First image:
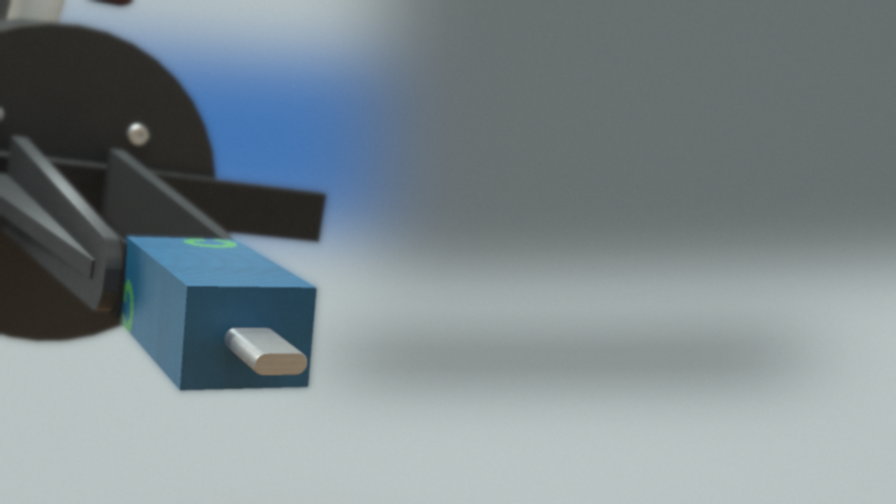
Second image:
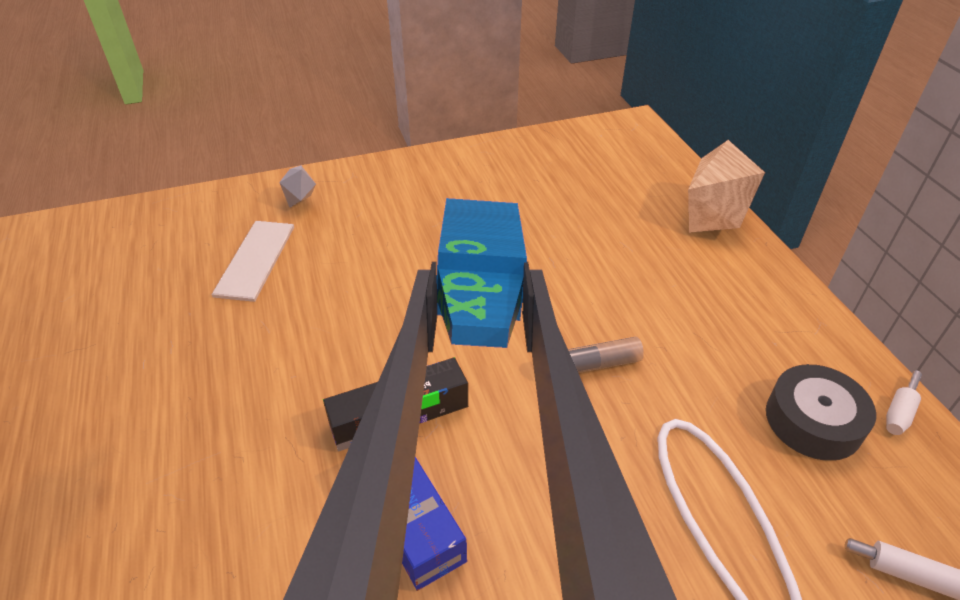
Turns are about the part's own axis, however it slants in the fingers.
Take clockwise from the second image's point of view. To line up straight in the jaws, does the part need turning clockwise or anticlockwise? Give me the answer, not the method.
anticlockwise
